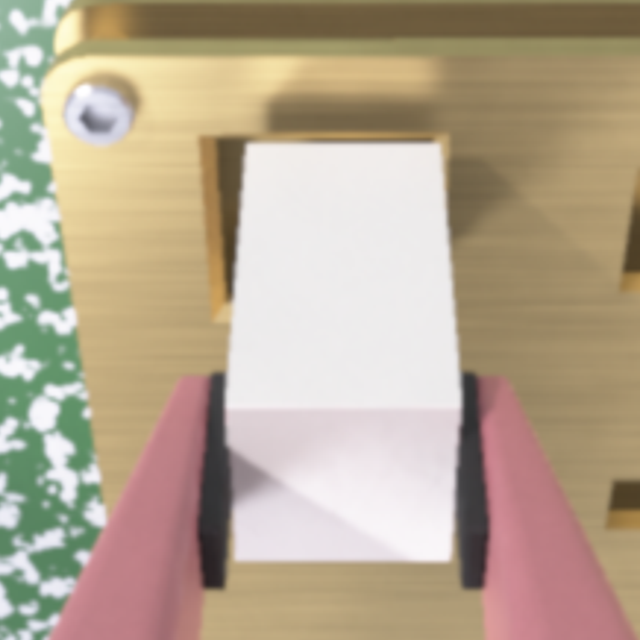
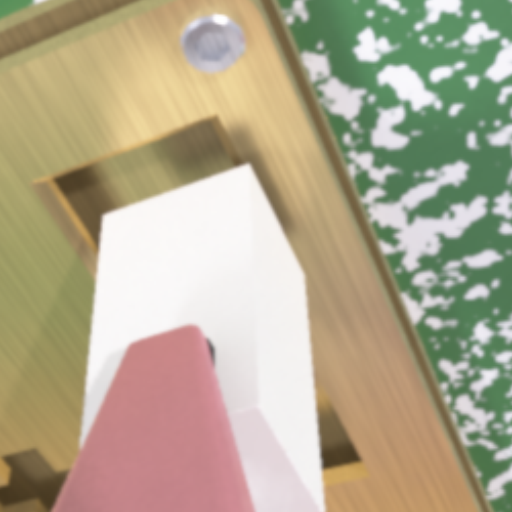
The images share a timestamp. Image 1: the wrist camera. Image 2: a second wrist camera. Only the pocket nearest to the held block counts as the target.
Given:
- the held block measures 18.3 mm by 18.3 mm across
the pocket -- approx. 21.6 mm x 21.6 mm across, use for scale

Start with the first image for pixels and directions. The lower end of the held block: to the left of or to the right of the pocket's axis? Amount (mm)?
Right, 1.9 mm
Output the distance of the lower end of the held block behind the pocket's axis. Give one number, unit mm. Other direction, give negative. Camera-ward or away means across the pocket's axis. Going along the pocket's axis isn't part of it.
-4.9
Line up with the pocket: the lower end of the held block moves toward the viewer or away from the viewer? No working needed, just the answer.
Away
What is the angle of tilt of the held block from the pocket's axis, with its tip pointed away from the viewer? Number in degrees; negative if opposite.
1
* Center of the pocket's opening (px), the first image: (324, 232)
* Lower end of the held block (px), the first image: (343, 220)
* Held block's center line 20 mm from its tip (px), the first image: (343, 357)
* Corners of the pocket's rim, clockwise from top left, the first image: (213, 146), (434, 145), (426, 311), (224, 312)
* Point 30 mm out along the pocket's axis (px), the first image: (323, 445)
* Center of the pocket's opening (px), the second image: (163, 223)
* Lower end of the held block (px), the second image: (205, 244)
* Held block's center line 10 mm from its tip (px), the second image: (205, 302)
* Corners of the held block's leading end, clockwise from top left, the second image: (103, 214), (248, 163), (303, 273), (167, 315)
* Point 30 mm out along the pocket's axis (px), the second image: (152, 409)
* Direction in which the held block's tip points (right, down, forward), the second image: [0.08, -0.73, 0.68]
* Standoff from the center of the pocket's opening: 4.2 mm
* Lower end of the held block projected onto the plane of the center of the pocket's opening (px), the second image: (205, 221)
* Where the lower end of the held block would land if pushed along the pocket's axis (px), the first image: (343, 194)
